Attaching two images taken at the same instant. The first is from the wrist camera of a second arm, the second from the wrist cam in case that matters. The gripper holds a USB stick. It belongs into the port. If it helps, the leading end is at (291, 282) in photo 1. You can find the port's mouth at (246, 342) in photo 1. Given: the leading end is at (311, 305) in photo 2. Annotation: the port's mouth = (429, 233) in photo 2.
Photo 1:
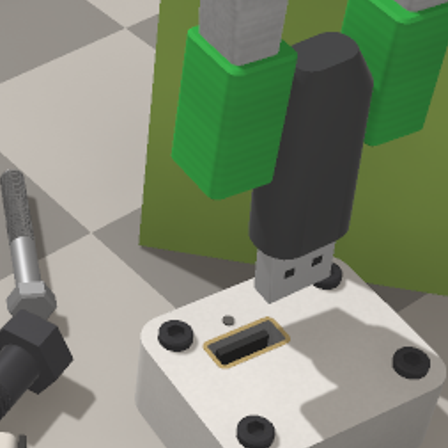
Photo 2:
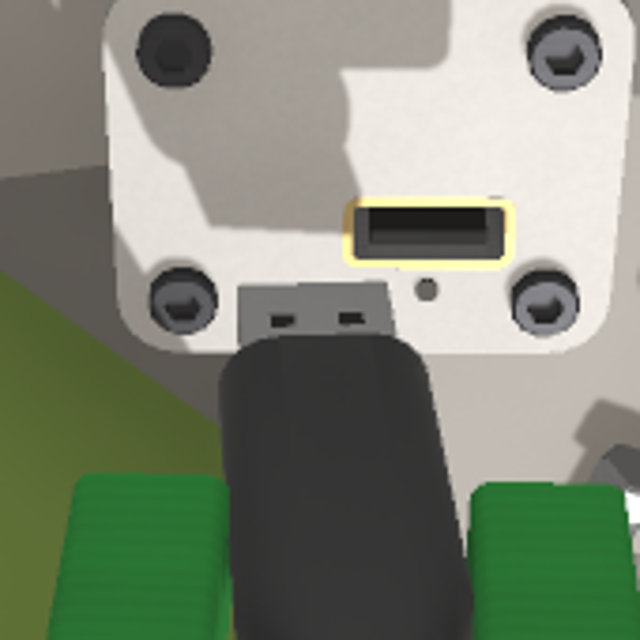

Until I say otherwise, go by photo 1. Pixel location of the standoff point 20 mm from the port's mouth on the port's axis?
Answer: (262, 254)
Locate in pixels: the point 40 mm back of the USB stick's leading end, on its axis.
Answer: (317, 88)
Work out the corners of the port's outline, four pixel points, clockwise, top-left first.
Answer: (206, 345), (269, 319), (286, 339), (223, 366)
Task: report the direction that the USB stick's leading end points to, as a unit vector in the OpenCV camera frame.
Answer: [0.07, 0.69, 0.72]
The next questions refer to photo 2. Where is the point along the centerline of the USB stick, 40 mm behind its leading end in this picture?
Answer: (355, 624)
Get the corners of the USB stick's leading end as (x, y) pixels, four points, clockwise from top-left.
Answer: (236, 283), (387, 279), (385, 327), (236, 331)
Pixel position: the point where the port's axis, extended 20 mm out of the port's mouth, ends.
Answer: (439, 368)
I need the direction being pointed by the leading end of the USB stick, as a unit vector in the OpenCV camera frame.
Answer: [-0.08, -0.61, 0.78]
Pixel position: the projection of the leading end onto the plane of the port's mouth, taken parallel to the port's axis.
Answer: (311, 260)
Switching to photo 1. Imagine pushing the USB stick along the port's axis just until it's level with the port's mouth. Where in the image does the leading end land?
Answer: (285, 312)
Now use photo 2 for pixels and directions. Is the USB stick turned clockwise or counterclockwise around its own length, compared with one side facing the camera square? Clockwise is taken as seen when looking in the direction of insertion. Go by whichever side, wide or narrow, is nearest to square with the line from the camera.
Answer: Clockwise
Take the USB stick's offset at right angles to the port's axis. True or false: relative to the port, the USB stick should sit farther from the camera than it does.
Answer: False
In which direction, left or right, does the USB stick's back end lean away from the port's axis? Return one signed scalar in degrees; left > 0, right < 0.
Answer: -4
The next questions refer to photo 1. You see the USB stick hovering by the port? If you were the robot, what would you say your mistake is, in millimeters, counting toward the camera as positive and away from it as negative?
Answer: -8.4 mm
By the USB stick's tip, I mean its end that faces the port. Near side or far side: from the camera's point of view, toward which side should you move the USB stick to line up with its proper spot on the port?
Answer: Near side
